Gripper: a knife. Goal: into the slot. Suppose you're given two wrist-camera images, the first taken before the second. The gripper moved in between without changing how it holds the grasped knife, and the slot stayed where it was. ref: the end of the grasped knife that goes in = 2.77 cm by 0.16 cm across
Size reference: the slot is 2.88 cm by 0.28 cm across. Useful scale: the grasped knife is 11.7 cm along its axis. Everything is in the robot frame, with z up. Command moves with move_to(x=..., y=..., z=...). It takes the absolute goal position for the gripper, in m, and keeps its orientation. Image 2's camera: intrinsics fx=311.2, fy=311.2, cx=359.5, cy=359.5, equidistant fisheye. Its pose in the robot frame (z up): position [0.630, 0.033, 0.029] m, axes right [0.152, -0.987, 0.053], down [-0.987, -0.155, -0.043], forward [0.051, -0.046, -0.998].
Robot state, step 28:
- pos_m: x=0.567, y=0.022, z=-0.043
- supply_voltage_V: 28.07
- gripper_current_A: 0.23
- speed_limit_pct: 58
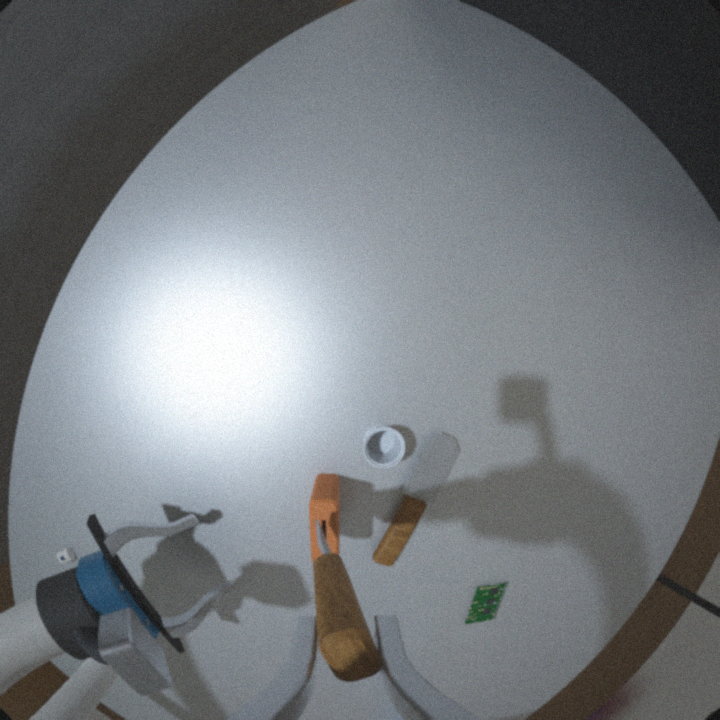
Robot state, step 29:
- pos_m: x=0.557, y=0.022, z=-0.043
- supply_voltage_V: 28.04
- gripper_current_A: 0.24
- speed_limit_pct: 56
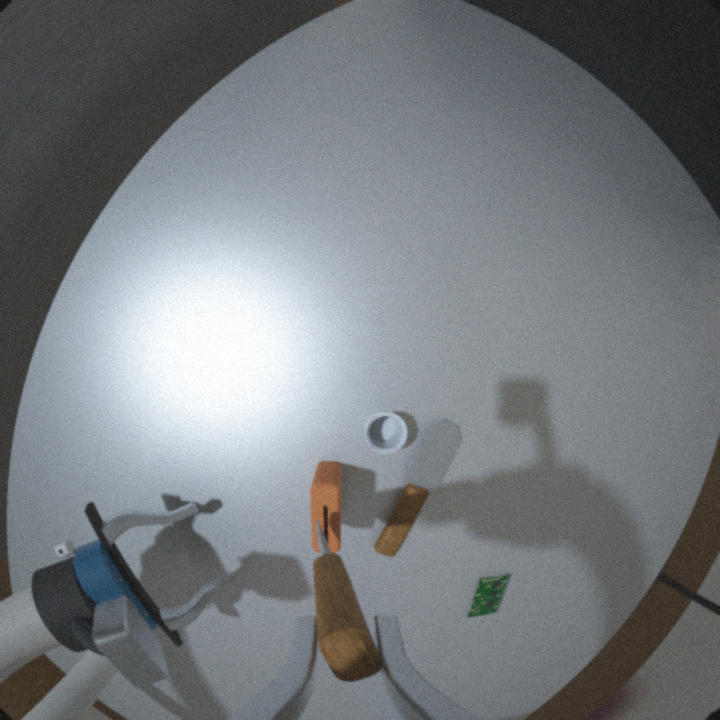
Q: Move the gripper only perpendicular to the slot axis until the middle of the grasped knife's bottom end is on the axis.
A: move_to(x=0.560, y=0.022, z=-0.043)
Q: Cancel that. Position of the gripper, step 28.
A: x=0.567, y=0.022, z=-0.043
